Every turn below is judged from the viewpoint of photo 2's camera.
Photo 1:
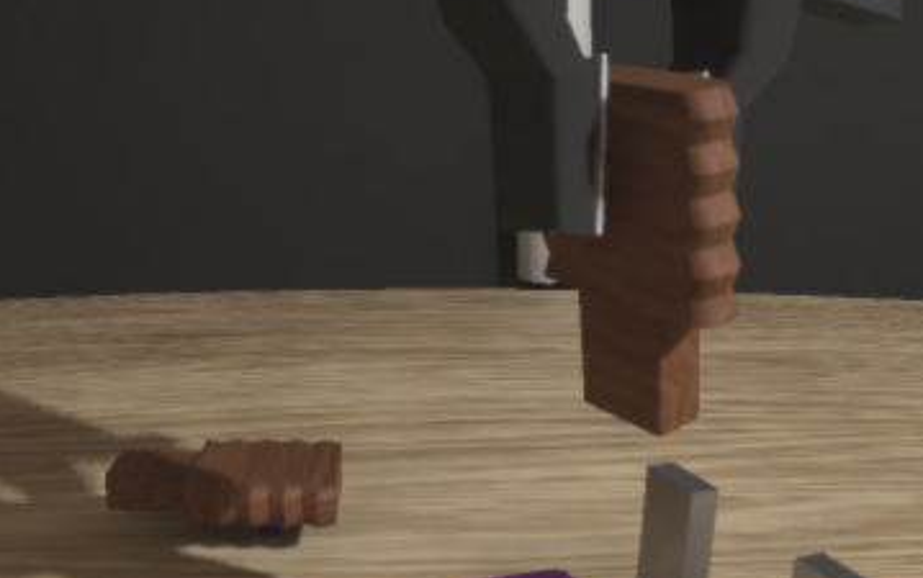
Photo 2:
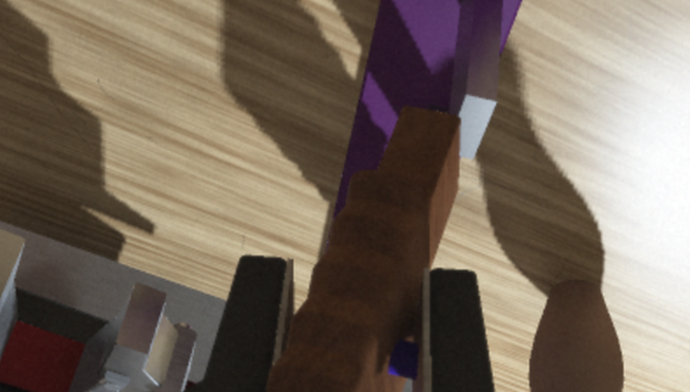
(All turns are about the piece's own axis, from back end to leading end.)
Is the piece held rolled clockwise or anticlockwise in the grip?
anticlockwise
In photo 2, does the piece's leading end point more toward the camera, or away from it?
away
